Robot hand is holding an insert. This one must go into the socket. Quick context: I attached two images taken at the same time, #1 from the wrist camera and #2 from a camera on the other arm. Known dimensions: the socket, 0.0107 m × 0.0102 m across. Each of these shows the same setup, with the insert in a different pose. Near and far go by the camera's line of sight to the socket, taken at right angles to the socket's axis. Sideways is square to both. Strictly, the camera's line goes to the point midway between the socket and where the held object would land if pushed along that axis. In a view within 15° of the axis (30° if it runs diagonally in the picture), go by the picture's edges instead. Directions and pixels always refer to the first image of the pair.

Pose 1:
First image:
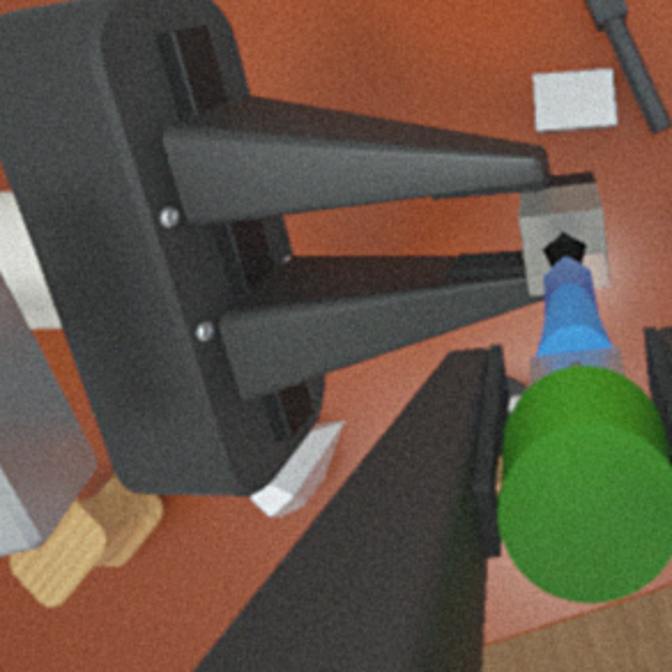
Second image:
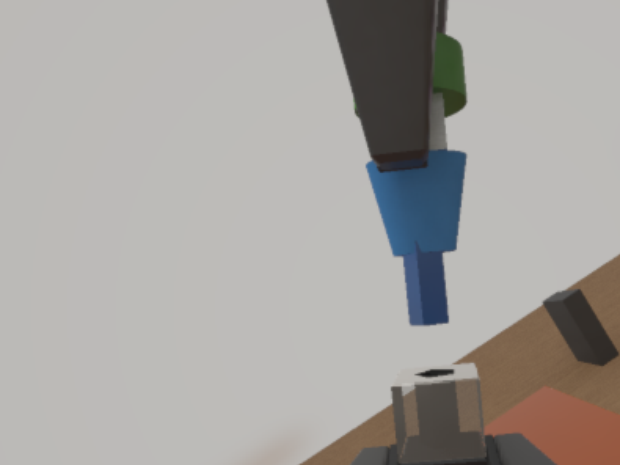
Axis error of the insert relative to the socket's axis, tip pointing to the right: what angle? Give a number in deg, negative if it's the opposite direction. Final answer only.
0
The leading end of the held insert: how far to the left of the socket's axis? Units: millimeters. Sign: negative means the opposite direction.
0.0
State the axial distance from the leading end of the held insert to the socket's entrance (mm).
12.3

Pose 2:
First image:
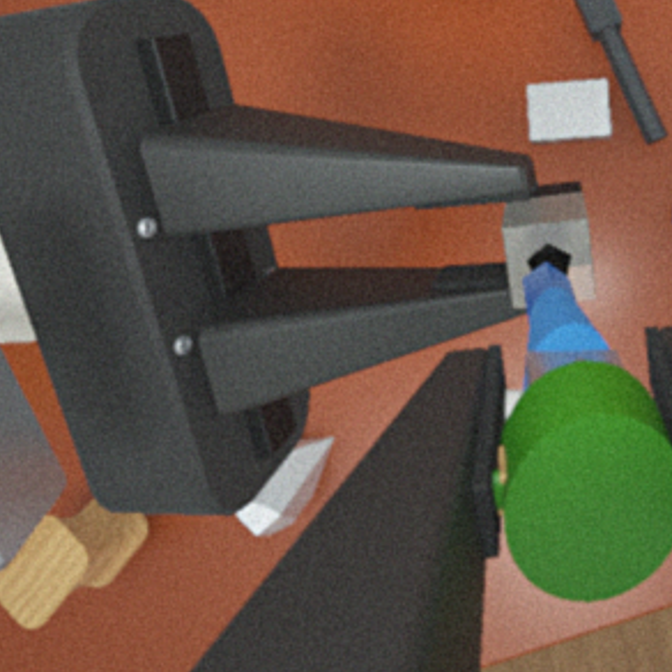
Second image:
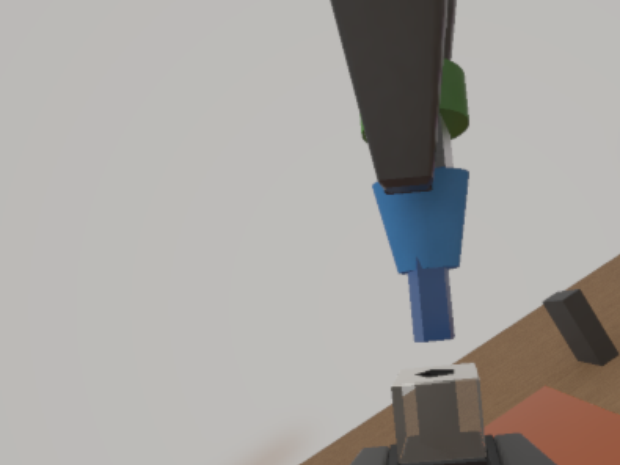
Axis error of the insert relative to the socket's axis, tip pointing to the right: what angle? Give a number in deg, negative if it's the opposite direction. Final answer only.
-5
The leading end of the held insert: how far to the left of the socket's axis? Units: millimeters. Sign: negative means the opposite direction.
1.2
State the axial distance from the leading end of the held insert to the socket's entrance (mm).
8.2

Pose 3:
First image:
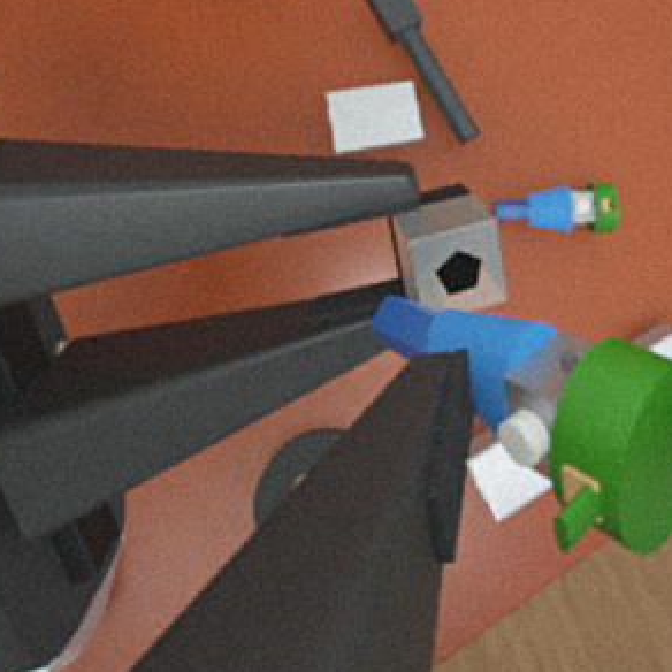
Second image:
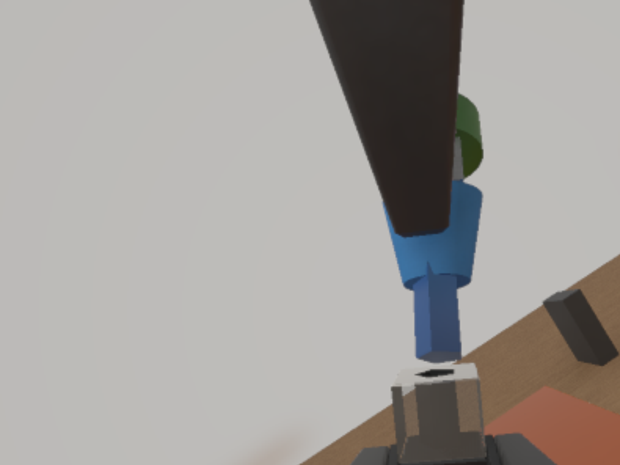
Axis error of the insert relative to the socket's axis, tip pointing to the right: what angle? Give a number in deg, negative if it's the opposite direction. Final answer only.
-24
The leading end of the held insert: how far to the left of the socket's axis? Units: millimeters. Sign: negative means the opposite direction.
16.5
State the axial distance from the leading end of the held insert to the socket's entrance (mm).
6.5

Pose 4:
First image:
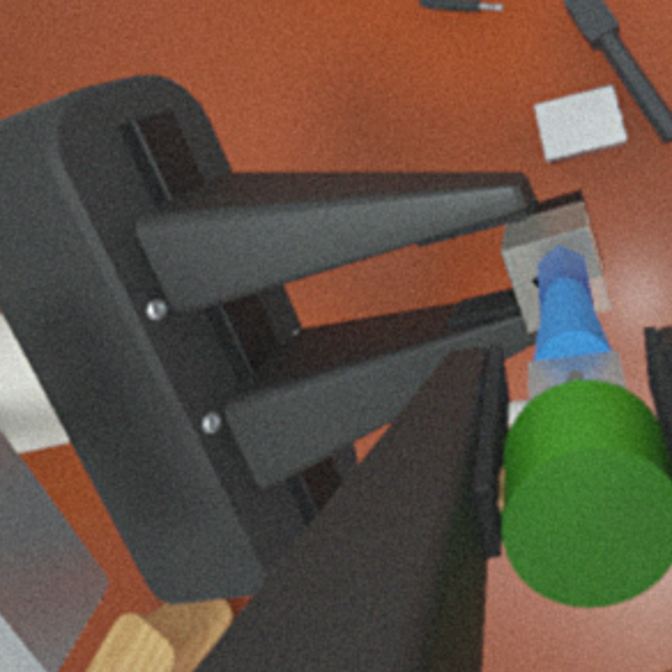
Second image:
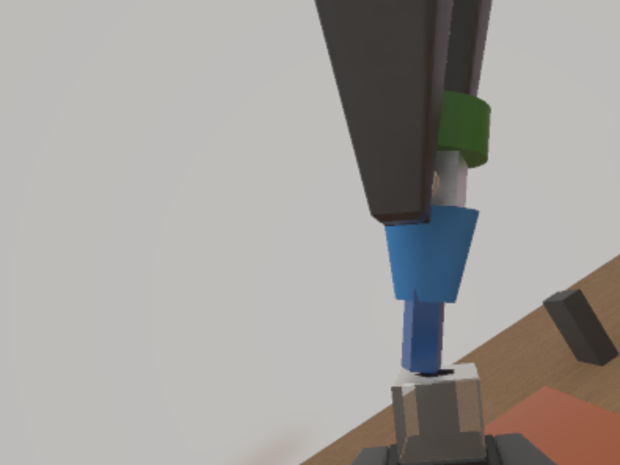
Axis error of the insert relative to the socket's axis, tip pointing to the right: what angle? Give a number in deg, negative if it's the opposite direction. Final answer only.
-2
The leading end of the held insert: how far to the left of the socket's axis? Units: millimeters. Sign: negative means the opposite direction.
-1.0
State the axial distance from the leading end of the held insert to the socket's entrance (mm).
0.8
